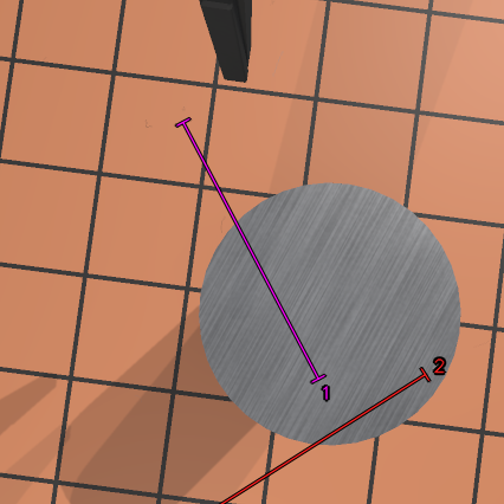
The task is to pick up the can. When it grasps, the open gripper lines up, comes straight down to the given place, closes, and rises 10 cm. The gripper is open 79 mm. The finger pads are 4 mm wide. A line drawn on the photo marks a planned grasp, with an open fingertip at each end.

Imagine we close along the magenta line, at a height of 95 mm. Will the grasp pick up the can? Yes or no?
No
